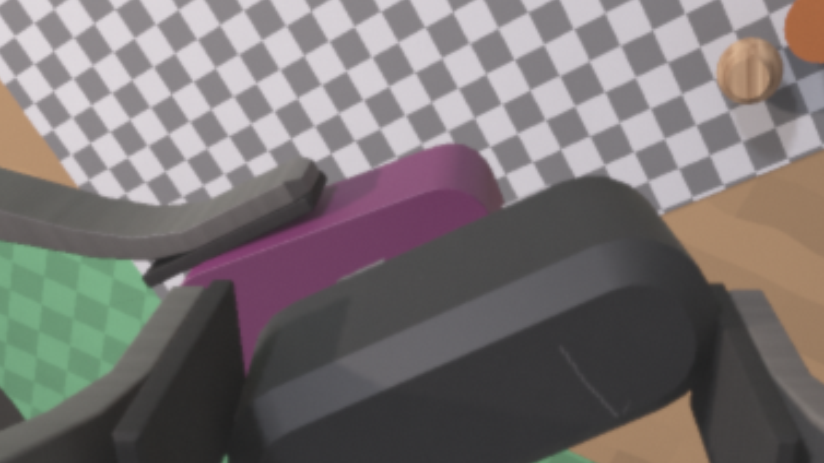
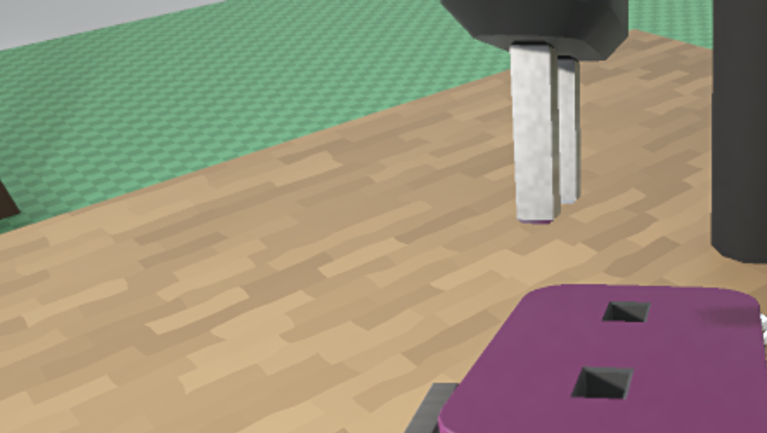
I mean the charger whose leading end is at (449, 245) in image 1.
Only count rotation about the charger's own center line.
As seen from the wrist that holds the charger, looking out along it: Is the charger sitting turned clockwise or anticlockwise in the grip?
anticlockwise

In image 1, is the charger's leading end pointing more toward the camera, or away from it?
away

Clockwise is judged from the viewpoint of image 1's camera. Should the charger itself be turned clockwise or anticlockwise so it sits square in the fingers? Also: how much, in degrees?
clockwise, 24.0°

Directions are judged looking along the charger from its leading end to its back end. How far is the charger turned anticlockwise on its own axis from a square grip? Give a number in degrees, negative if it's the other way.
-24.0
